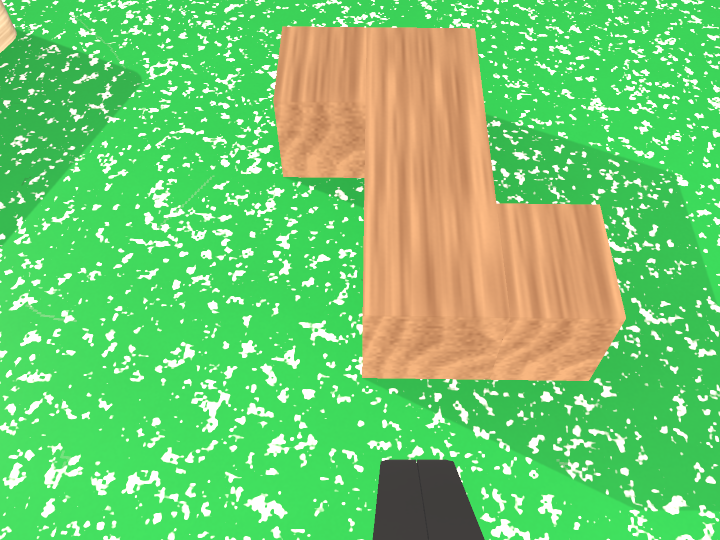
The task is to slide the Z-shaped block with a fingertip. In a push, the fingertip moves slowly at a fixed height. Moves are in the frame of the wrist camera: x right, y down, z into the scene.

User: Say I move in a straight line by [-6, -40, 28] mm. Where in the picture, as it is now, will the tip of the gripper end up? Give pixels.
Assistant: [377, 246]

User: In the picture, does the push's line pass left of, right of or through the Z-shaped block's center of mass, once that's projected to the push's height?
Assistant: Left of it

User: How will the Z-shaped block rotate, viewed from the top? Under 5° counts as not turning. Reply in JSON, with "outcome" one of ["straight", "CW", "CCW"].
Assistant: {"outcome": "CW"}

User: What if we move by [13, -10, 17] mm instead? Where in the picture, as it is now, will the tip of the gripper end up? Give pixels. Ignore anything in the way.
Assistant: [472, 396]

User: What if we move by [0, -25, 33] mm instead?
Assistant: [404, 313]

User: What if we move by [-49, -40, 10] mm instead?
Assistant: [156, 241]
